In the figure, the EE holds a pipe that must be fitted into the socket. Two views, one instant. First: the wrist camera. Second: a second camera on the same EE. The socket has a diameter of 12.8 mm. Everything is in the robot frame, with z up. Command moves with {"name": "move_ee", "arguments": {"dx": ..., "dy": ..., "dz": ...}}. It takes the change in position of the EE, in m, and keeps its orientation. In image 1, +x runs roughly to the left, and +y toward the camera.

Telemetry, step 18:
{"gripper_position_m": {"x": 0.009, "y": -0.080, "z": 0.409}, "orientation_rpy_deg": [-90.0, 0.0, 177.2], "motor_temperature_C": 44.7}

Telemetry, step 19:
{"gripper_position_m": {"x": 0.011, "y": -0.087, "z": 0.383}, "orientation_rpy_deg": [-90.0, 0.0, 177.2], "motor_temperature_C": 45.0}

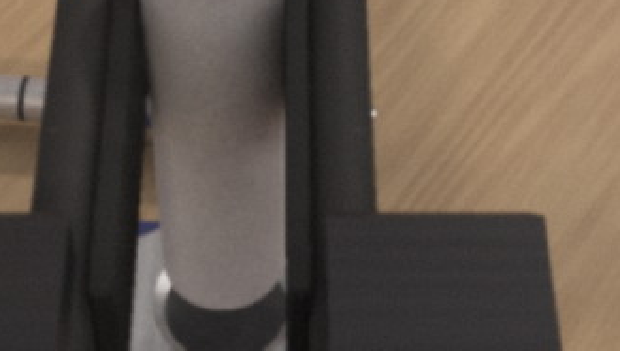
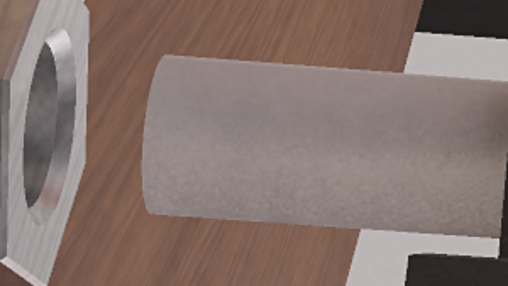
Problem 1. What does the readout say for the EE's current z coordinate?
0.383

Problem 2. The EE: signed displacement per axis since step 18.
{"x": 0.002, "y": -0.007, "z": -0.026}

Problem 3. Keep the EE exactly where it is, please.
{"name": "move_ee", "arguments": {"dx": 0.000, "dy": 0.000, "dz": 0.000}}
